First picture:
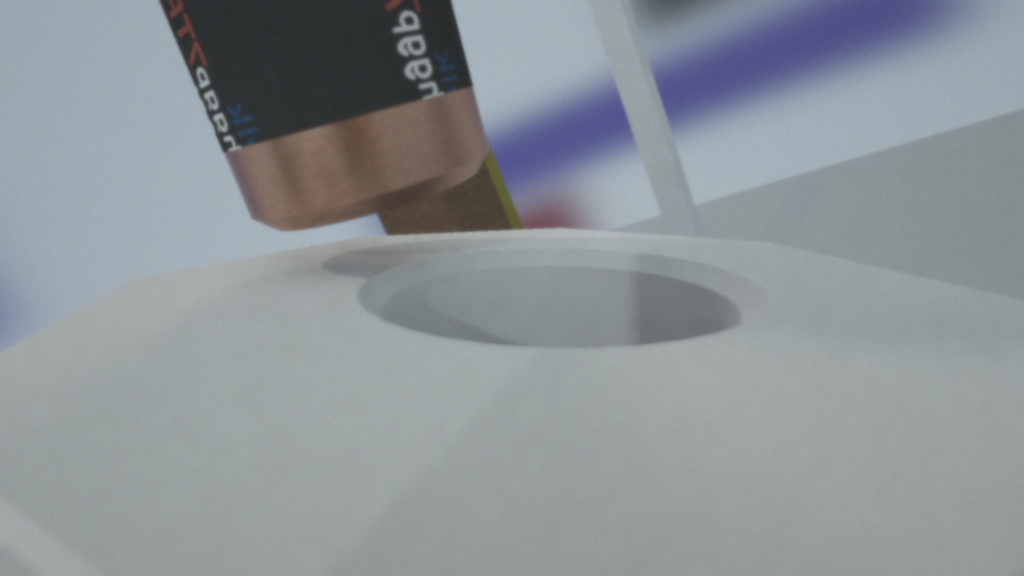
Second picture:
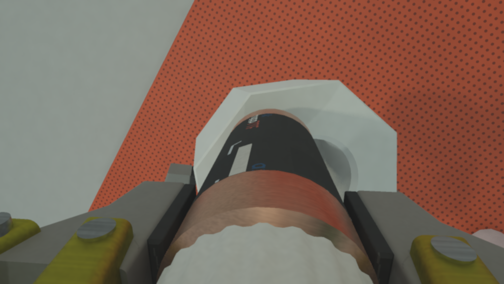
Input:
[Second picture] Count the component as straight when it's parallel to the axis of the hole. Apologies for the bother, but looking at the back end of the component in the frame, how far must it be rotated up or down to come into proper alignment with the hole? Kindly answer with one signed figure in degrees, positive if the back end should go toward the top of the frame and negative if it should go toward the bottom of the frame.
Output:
+5°
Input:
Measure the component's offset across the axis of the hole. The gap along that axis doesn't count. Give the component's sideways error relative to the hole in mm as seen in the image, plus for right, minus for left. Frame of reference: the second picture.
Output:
-19 mm
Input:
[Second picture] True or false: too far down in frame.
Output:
False
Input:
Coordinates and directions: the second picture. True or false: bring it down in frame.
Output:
True
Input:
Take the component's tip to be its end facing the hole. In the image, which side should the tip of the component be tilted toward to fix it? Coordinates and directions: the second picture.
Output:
Left
